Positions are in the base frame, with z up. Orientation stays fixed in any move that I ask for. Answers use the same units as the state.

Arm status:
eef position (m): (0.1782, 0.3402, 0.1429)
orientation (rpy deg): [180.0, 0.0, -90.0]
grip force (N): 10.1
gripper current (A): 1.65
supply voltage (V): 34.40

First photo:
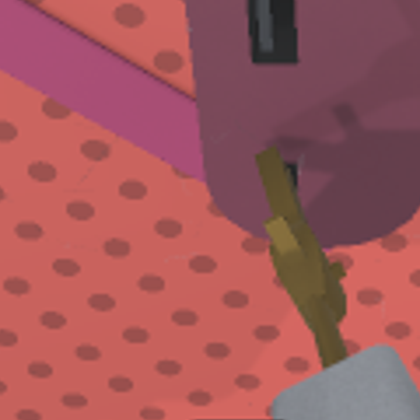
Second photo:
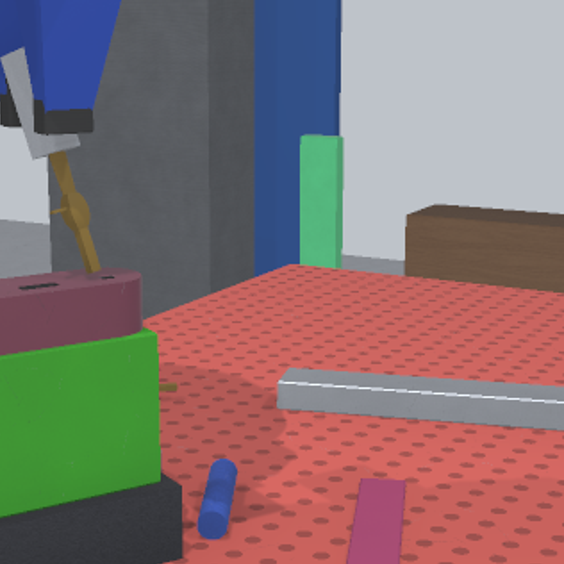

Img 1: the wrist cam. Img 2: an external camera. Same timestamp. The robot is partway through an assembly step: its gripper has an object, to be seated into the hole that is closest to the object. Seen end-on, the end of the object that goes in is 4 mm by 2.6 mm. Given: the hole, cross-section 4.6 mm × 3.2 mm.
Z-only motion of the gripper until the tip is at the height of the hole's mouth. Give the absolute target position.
(0.1782, 0.3402, 0.1404)

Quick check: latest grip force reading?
10.1 N

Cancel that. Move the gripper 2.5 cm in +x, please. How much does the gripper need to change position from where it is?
(0.0250, 0.0000, 0.0000)
